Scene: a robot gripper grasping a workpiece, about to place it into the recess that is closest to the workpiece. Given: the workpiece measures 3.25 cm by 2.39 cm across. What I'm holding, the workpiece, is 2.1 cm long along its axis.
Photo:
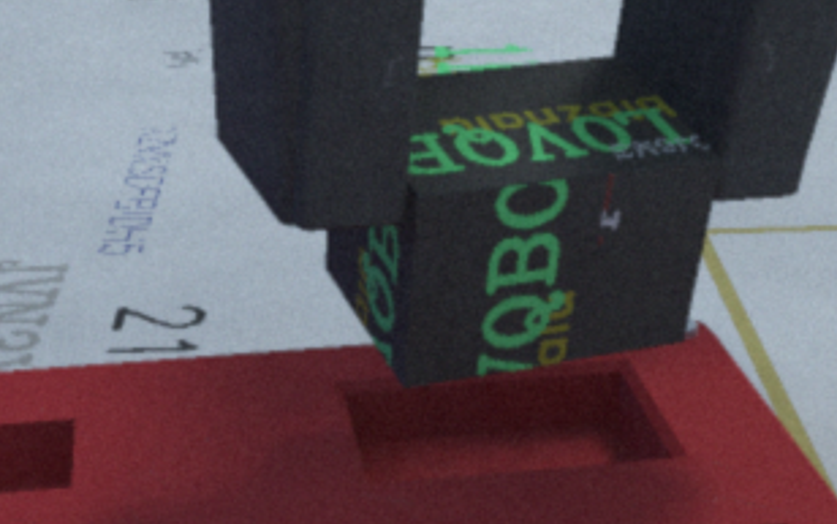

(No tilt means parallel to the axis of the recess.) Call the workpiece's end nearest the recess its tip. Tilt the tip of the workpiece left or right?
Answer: Right
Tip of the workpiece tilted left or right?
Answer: Left
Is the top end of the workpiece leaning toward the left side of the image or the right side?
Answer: Right side
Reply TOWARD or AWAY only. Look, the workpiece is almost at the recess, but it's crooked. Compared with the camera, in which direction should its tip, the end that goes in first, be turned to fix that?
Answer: TOWARD
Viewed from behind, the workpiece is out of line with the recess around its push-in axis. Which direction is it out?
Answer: Counterclockwise
